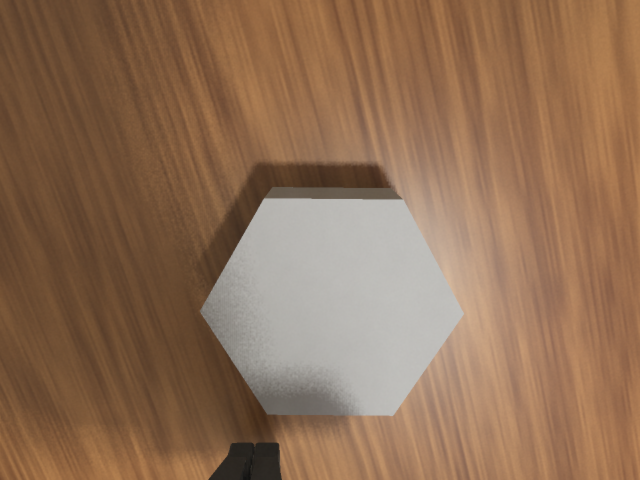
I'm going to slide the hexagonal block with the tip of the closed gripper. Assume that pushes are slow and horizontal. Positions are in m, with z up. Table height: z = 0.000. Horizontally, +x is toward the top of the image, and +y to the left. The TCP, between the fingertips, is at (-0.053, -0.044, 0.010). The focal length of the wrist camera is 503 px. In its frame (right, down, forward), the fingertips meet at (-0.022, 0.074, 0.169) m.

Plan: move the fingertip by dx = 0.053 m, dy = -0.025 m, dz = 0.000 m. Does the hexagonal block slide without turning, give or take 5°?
Yes

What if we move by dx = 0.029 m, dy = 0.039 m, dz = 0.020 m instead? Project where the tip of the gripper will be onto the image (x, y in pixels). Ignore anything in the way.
(109, 414)

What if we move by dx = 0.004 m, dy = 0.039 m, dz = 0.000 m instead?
(137, 448)
